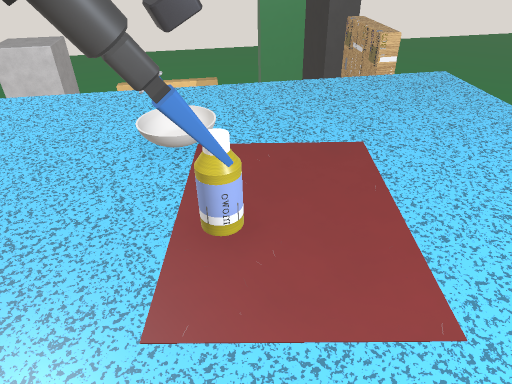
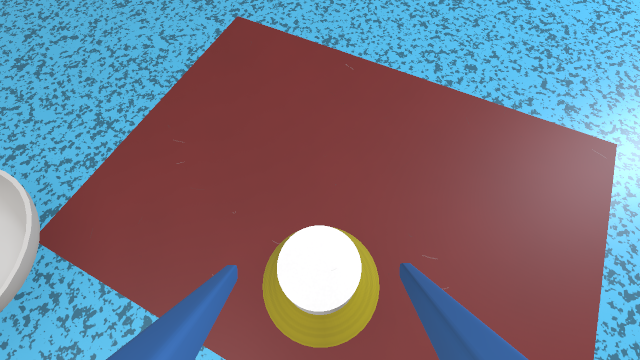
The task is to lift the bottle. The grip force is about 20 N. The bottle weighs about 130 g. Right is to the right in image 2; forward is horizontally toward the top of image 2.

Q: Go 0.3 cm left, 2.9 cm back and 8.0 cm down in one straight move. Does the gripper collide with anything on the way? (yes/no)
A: no
